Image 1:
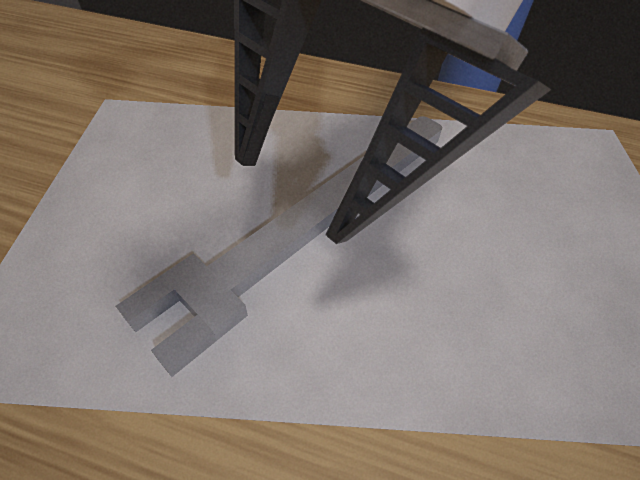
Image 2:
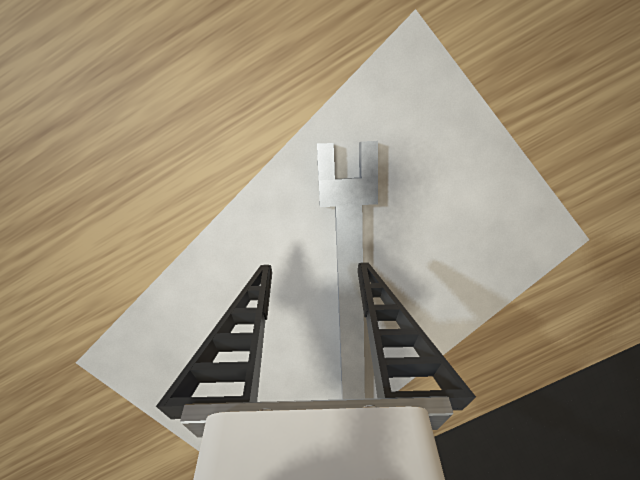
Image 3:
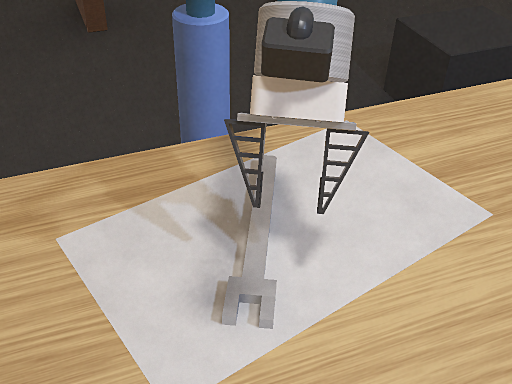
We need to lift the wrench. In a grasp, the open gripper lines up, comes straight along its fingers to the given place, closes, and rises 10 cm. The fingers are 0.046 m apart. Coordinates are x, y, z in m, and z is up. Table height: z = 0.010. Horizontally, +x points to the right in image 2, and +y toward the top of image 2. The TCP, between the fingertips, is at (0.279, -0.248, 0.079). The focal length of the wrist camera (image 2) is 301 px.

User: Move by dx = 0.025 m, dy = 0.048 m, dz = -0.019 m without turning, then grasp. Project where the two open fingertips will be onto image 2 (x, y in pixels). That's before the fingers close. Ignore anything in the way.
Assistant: (317, 175) and (399, 173)

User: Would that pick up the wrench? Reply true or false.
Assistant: false
